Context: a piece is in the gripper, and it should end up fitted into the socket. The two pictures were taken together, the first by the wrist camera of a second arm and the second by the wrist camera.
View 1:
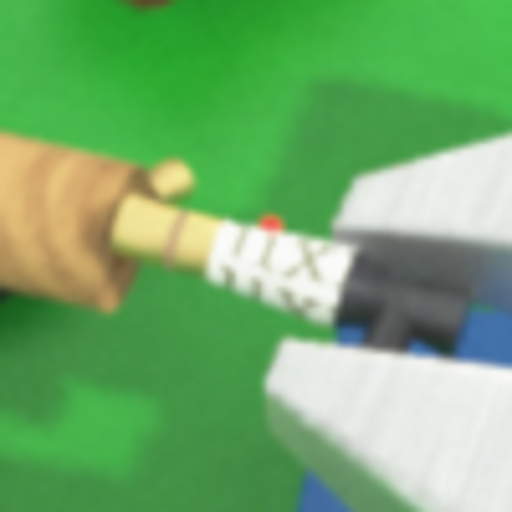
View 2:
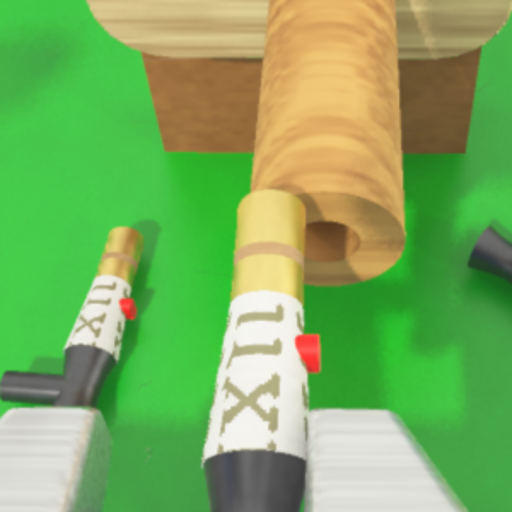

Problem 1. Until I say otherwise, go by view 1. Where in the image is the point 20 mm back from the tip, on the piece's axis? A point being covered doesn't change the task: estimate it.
[295, 274]
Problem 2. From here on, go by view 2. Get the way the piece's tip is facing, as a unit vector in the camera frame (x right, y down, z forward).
[-0.01, -0.83, 0.55]
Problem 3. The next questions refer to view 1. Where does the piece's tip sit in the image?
[122, 223]
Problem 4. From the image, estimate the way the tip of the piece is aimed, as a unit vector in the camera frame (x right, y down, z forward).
[-0.96, -0.28, 0.03]
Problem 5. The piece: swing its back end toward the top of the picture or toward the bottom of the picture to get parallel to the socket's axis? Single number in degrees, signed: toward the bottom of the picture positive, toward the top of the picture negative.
-3.0
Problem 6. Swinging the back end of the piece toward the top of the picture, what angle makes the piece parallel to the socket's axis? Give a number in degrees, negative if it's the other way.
3.0
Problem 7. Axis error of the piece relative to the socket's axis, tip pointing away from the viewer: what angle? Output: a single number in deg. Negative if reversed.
-4.3
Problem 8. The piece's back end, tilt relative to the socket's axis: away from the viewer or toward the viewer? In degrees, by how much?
4.3° away
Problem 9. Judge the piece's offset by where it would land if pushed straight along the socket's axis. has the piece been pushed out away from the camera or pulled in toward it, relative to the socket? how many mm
pulled in toward the camera, 10.1 mm
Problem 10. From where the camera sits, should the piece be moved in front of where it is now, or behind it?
behind
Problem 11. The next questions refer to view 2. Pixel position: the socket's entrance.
[325, 242]
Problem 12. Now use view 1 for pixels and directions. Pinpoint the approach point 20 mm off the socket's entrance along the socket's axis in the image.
[292, 278]
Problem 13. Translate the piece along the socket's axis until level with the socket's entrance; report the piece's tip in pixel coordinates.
[102, 219]
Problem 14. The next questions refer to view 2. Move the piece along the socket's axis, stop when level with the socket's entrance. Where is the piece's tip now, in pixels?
[273, 189]
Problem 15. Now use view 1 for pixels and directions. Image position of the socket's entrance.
[125, 238]
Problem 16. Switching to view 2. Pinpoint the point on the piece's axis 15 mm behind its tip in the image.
[264, 347]
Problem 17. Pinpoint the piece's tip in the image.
[272, 207]
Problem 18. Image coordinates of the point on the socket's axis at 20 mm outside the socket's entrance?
[321, 412]
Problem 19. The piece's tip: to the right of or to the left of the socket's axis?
Left
